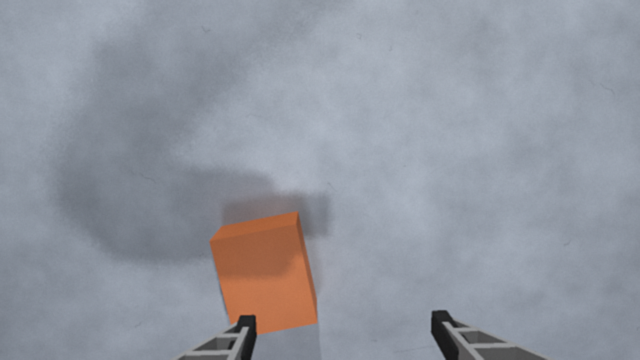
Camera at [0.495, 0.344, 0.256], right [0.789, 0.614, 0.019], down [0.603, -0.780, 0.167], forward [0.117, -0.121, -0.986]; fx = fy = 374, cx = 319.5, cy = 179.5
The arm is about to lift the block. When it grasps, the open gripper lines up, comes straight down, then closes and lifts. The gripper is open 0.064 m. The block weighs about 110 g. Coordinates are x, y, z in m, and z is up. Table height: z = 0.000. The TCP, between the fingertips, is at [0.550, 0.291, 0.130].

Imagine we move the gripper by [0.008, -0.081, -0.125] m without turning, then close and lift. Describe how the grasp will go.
It slips out as the fingers close.

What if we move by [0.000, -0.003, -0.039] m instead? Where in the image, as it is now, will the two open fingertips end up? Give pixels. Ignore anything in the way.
[264, 285] and [400, 282]

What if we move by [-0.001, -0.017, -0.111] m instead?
[264, 252] and [361, 250]

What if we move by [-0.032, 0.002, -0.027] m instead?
[208, 245] and [358, 242]

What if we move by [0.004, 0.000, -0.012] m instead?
[269, 315] and [429, 311]
